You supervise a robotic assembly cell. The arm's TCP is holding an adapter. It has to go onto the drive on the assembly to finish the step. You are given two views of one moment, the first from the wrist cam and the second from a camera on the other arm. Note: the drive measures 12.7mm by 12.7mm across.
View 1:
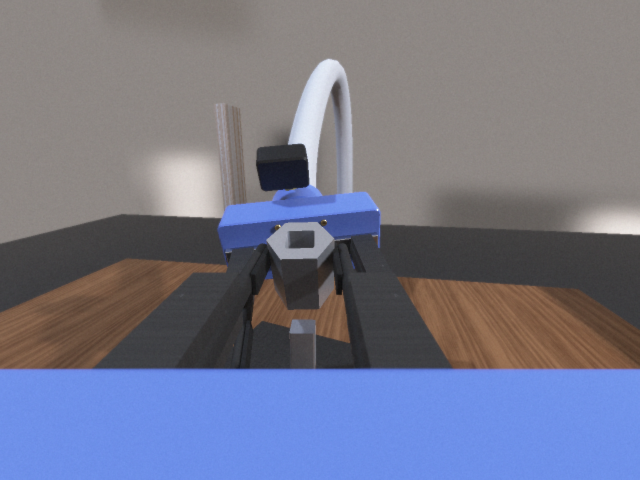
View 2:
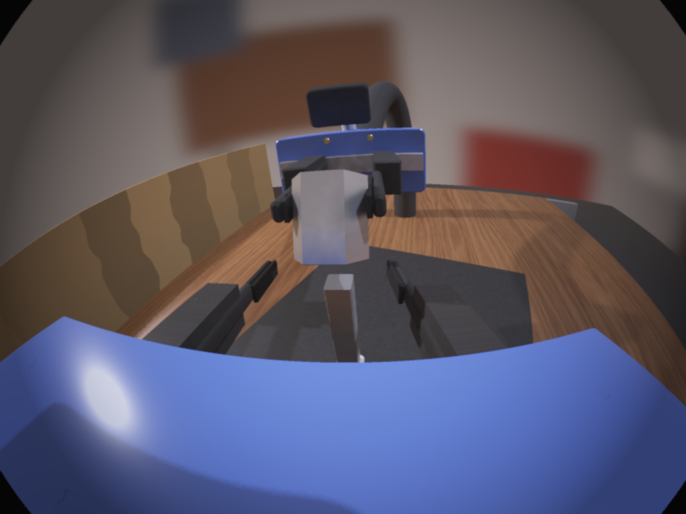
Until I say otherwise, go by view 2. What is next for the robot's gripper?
Swing the adapter's back end 6 degrees left and 21 degrees closer to the camera, pivoting on its bottom. Move the adapter 2.3 mm right and 8.0 mm farther from the camera. Then push it straight on.
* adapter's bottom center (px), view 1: [304, 289]
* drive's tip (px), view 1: [302, 326]
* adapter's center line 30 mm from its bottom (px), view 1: [300, 245]
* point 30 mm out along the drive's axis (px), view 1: [301, 272]
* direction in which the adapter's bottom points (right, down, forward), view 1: [0.03, 0.79, 0.62]
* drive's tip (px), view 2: [338, 281]
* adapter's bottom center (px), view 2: [330, 259]
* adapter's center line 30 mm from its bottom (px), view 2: [328, 185]
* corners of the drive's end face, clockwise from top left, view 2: [328, 274], [353, 274], [350, 289], [323, 289]
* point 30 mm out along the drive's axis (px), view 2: [331, 222]
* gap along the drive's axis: 17.0 mm
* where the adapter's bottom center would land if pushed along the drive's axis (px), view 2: [335, 292]
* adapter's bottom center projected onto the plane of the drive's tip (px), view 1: [305, 317]
